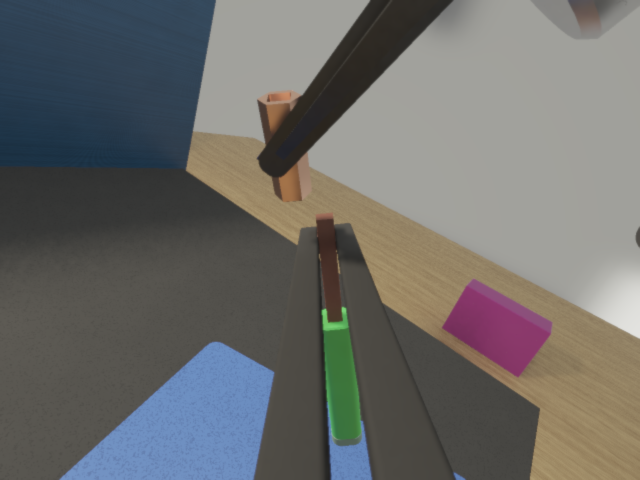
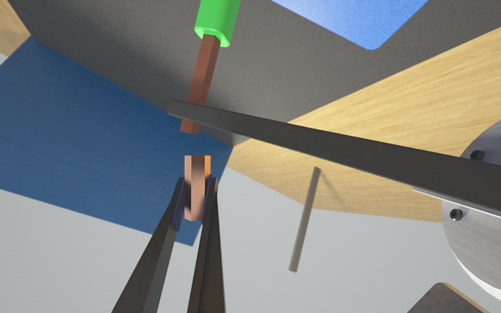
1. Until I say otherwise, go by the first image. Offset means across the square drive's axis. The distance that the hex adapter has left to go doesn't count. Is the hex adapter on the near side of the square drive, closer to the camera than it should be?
Yes

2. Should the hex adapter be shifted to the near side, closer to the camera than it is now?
No

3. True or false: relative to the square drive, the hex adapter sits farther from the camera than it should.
False

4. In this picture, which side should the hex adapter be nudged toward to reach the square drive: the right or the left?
It should be nudged toward the right.

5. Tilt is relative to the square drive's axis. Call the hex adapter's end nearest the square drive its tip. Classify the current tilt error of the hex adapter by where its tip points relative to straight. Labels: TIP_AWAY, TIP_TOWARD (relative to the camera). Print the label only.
TIP_AWAY

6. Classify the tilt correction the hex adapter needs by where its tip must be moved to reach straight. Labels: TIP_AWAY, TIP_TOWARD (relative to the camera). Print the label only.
TIP_TOWARD
